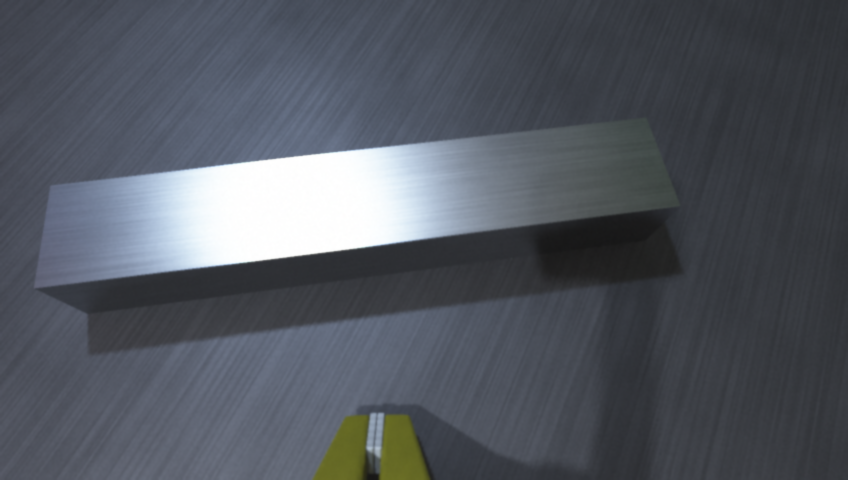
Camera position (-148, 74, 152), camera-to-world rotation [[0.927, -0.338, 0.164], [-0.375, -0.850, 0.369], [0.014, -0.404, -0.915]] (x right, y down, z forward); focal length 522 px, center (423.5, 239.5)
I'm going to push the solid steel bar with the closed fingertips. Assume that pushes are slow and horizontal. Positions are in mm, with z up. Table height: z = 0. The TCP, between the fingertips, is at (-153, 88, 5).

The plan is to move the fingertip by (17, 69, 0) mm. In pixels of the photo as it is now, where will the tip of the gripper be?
(356, 193)

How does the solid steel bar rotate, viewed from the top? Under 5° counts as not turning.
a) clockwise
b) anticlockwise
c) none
a

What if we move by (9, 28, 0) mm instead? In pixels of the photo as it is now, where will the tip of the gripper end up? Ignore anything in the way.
(373, 319)

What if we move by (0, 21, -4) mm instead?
(353, 353)

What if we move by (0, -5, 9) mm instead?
(381, 440)

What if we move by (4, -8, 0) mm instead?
(402, 447)

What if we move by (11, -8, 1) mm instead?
(426, 437)
